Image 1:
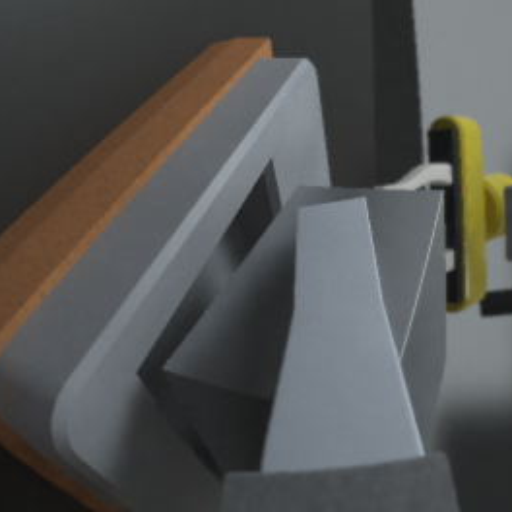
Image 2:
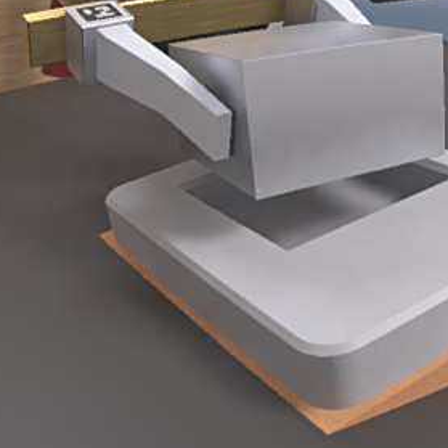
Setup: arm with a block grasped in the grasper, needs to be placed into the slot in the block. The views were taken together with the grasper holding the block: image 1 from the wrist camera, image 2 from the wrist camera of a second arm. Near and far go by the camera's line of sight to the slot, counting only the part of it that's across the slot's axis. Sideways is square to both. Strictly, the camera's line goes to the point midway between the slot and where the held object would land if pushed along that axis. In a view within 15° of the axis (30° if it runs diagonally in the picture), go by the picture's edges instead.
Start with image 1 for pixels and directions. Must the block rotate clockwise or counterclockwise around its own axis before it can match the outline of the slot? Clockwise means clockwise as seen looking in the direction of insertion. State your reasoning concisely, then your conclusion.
Across its leading end, its midline runs from (212, 458) to (316, 277)
Matched to the slot, that would run from (218, 465) to (313, 267)
So it's rolled about 7° clockwise
=> counterclockwise

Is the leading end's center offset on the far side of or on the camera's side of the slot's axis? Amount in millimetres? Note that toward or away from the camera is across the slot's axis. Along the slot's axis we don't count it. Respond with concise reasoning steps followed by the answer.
Image 1: leading end at (272, 356), slot at (247, 338)
Image 2: leading end at (305, 151), slot at (315, 178)
Let g be the gap along the axis, d the offset away from image 1's camera, and s the offset downward in image 1
s ≈ 3.0 mm
In image 1 it looks 6.3 mm out along the axis: 0.93 g + 0.37 d = 6.3
In image 2 it looks 8.2 mm out along the axis: 0.93 g - 0.34 d + 0.17 s = 8.2
Solving: g = 7.6 mm, d = -2.0 mm
=> 2.0 mm to the camera's side

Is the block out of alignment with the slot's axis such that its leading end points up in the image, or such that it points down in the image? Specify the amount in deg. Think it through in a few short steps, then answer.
Leading end at (272, 356)
30 mm back along its center line: (404, 377)
If it were straight, that would be at (405, 378)
The difference has a component of 1.2 px up in the image
At about 4.47 px/mm, that's 1.2 / 4.47 = 0.3 mm
Its back end leans asin(0.3 / 30) = 1° that way, so its leading end points down in the image
=> 1 deg down

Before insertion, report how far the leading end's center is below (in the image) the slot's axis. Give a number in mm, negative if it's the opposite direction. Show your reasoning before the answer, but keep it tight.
Leading end at (272, 356), slot at (247, 338)
Gap along the axis ≈ 7.6 mm
Pushed straight in, it lands at (242, 349)
Its miss has a component of 12.2 px down in the image
Scale that way ≈ 4.03 px/mm
Offset = 12.2 / 4.03 = 3.0 mm
=> 3.0

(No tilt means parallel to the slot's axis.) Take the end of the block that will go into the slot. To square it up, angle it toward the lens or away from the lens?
Toward the lens

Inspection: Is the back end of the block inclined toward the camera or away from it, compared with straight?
The back end is inclined 5° toward the camera.

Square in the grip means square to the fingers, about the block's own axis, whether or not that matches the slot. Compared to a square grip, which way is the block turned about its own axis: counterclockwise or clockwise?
clockwise
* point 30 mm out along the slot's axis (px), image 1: (373, 361)
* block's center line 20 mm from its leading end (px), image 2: (300, 86)
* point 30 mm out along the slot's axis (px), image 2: (303, 81)
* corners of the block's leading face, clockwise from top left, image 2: (181, 151), (340, 118), (445, 154), (256, 200)
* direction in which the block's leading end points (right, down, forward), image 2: [0.07, 0.92, 0.39]
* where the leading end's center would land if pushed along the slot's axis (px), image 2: (308, 175)

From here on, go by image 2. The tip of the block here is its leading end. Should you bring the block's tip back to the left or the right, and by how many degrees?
The right, 3°

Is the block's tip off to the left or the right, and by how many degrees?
The left, 3°
